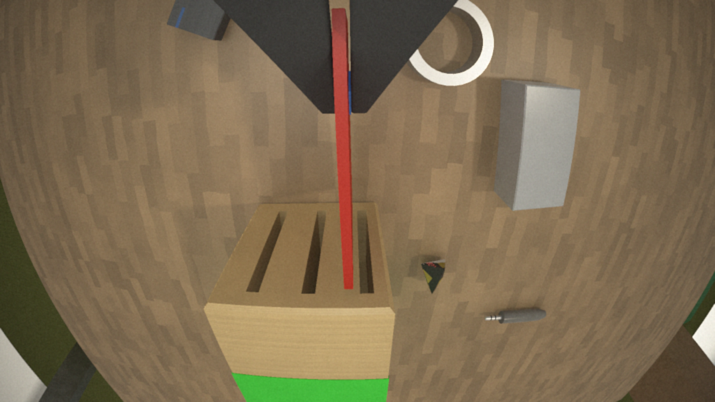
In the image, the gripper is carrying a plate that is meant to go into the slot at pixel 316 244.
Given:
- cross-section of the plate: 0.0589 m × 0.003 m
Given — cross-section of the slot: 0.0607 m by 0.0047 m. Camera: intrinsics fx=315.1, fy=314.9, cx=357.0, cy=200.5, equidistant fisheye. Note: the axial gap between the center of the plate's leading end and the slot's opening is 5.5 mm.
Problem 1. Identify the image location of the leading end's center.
(349, 235)
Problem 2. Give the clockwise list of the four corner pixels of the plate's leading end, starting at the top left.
(346, 199), (352, 199), (353, 289), (344, 289)
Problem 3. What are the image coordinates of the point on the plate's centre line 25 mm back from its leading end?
(346, 177)
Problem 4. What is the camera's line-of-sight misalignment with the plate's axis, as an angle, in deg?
54°
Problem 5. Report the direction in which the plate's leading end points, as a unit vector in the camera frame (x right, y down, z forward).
[0.02, 0.87, 0.49]
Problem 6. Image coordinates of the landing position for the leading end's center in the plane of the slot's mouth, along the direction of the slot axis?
(349, 247)
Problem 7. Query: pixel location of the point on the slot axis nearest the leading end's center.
(315, 232)
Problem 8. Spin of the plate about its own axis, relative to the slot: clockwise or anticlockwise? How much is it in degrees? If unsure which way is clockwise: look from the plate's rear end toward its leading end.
0°
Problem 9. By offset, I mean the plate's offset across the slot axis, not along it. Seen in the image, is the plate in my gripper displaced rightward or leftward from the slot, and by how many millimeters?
Rightward, 13.3 mm
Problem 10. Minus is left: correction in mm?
-13.3 mm
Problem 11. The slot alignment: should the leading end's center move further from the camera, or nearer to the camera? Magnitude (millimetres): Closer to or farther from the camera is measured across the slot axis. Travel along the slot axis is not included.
Further, 3.8 mm
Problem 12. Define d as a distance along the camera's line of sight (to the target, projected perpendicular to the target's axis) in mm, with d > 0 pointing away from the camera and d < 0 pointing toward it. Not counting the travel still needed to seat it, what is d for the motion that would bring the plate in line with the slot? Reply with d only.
3.8
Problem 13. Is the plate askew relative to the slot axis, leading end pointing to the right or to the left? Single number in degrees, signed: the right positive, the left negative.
1
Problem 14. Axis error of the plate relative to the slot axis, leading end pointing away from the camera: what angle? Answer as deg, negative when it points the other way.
4
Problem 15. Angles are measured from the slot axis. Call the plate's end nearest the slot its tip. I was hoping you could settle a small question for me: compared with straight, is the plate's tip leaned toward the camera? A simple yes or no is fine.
No
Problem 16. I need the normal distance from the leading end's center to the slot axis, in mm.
13.8 mm
